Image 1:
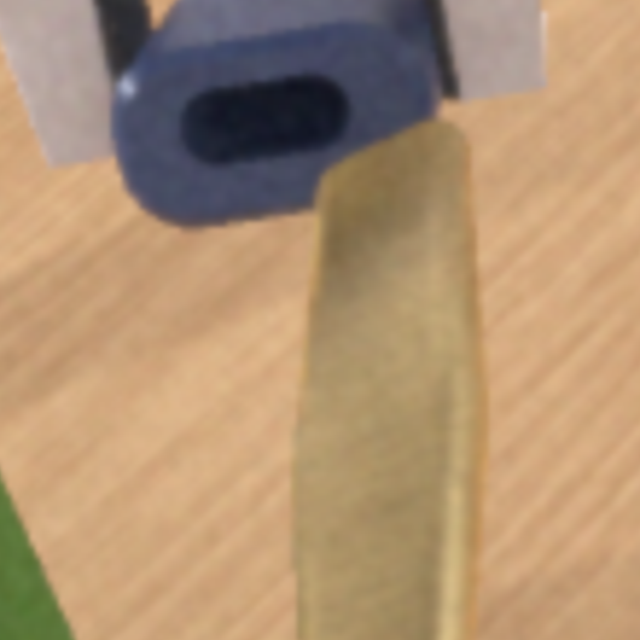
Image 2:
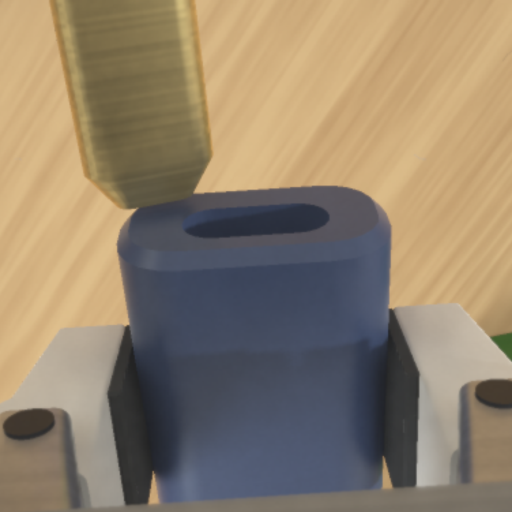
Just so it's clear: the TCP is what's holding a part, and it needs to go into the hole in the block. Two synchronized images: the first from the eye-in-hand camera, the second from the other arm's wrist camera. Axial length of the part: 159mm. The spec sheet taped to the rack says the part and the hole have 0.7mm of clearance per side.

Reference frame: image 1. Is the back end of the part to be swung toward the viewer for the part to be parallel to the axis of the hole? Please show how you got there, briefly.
Leading end at (394, 156)
50 mm back along its center line: (390, 394)
If it were straight, that would be at (356, 347)
The difference has a component of 36.0 px away from the viewer
At about 13.4 px/mm, that's 36.0 / 13.4 = 2.7 mm
Its back end leans asin(2.7 / 50) = 3° that way, so its leading end points toward the viewer
Answer: yes
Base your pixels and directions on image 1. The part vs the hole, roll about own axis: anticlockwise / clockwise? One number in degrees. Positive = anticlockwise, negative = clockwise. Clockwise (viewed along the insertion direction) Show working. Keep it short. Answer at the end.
Across its leading end, its midline runs from (352, 176) to (436, 135)
Matched to the hole, that would run from (347, 163) to (440, 147)
So it's rolled about 17° anticlockwise
Answer: +17
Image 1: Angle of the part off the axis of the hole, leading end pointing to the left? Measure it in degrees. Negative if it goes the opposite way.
+4
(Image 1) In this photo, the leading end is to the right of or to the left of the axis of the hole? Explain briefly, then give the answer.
Leading end at (394, 156), hole at (265, 120)
Gap along the axis ≈ 1.0 mm
Pushed straight in, it lands at (394, 153)
Its miss has a component of 133.8 px to the right
Scale that way ≈ 11.26 px/mm
Offset = 133.8 / 11.26 = 11.9 mm
Answer: right
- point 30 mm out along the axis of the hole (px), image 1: (225, 217)
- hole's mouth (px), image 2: (255, 220)
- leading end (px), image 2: (155, 199)
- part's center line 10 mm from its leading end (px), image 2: (140, 107)
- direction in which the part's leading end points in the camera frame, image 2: [0.09, 0.87, 0.49]
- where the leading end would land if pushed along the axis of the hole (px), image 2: (156, 207)
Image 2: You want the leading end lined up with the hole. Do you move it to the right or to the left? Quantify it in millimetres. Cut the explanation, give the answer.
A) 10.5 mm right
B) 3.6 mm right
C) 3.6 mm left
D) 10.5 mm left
A
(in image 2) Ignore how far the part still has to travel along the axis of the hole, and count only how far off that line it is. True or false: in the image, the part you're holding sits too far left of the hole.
True
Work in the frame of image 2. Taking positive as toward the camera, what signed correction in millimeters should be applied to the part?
+5.5 mm
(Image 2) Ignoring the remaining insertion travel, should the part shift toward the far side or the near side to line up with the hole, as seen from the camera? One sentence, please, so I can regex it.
It should shift toward the near side.
